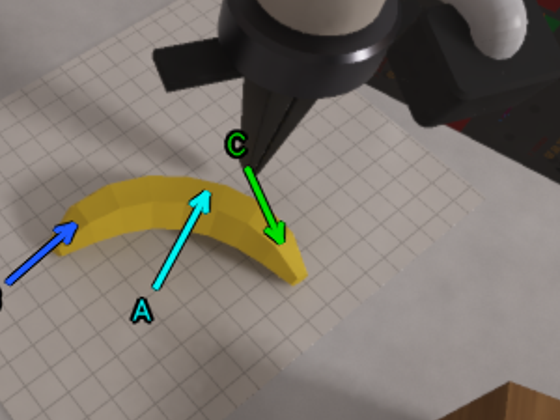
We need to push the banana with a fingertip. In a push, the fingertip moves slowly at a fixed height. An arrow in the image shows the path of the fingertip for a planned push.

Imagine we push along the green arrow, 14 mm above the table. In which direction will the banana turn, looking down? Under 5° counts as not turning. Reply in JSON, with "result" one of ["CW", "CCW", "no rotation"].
{"result": "CW"}
